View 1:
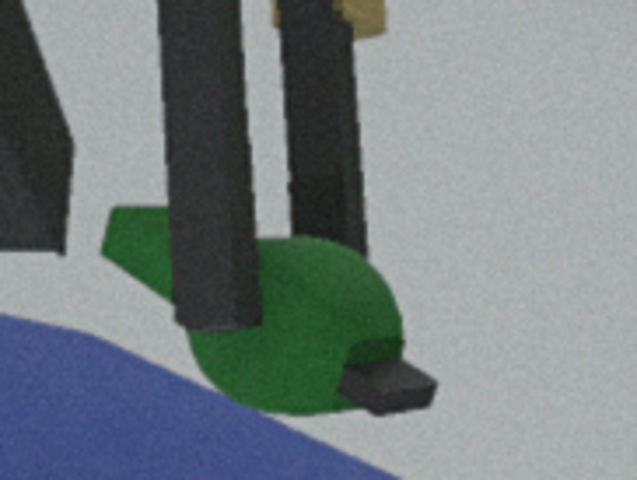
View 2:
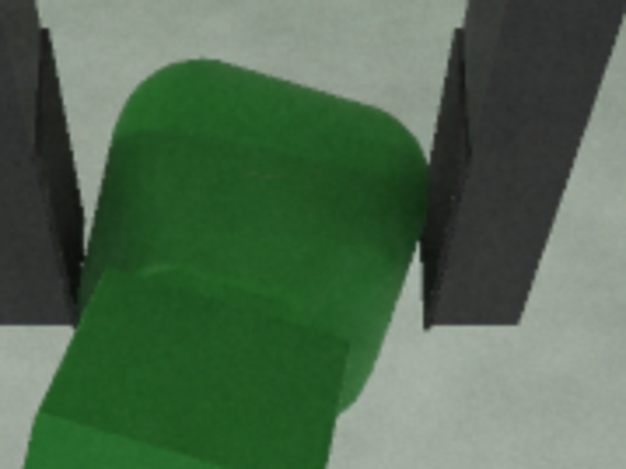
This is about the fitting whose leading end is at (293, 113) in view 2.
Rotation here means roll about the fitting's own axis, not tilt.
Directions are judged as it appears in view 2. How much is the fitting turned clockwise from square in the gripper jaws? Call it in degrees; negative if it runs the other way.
+14.1

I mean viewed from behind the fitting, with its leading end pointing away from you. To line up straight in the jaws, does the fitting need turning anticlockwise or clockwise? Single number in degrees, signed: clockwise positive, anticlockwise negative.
-14.1

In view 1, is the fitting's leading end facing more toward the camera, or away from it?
Toward

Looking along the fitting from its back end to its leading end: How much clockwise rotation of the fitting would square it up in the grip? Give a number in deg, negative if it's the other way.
-14.1
